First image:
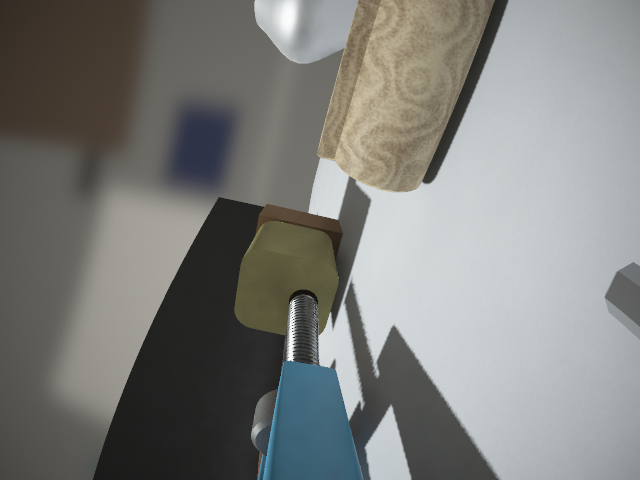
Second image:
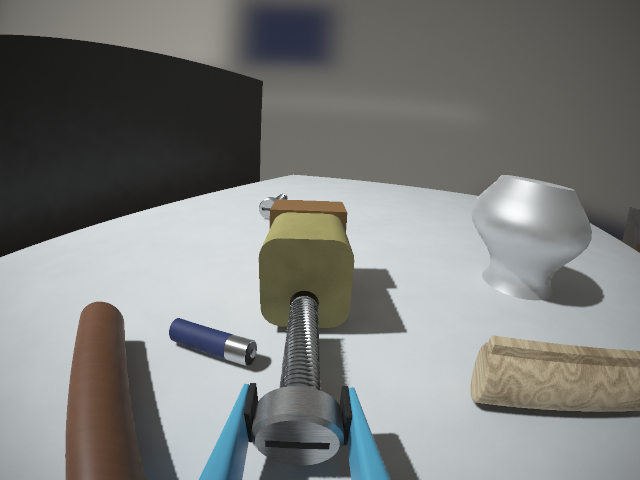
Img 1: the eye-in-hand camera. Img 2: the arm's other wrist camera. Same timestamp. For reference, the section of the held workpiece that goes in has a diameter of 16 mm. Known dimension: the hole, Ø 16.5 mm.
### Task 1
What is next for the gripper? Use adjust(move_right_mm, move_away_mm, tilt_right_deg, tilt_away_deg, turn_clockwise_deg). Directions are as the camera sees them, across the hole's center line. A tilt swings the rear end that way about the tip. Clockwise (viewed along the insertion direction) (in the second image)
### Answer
adjust(0.0, -0.2, 0, 0, 0)
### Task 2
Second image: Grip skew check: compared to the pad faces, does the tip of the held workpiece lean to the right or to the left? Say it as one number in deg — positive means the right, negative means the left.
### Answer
0.5
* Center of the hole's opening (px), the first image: (303, 302)
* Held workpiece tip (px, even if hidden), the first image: (303, 306)
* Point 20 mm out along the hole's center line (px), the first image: (302, 321)
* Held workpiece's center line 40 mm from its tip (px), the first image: (301, 351)
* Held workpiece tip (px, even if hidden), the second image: (304, 307)
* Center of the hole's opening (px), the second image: (304, 303)
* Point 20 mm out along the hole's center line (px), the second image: (303, 322)
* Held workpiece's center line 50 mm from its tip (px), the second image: (300, 366)
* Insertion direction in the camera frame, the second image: [-0.02, -0.31, 0.95]
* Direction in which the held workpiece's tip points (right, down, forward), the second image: [-0.02, -0.31, 0.95]
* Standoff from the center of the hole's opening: 4.5 mm
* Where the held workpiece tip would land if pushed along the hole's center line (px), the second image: (304, 303)
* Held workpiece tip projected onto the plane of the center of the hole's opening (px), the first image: (303, 302)
